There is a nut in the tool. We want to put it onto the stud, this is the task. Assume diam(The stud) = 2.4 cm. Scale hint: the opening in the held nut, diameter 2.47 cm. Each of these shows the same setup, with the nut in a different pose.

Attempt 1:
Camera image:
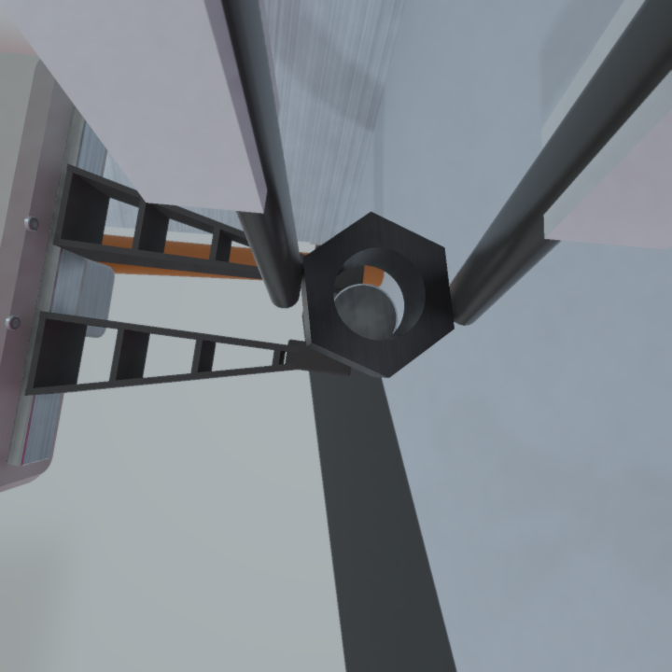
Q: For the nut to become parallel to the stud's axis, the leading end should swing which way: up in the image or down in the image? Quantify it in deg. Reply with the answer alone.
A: 0 degrees
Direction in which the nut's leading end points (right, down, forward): [-0.13, 0.08, 0.99]
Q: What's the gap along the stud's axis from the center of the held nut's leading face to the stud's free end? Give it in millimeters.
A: Hard to tell from nearly end-on: about 0 to 14 mm. A side view would help.

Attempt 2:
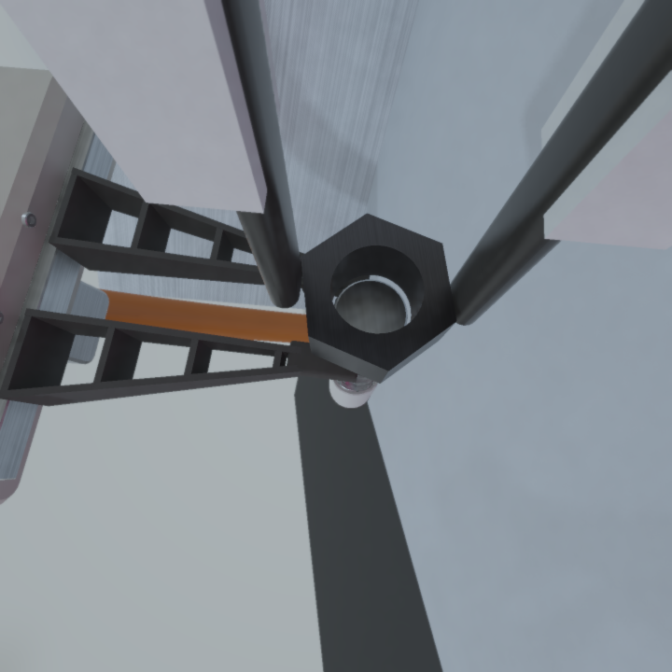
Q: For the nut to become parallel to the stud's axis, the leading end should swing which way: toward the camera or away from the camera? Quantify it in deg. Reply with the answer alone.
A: 0 degrees
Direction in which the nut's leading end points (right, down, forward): [-0.01, 0.26, 0.97]
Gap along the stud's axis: 0.9 mm
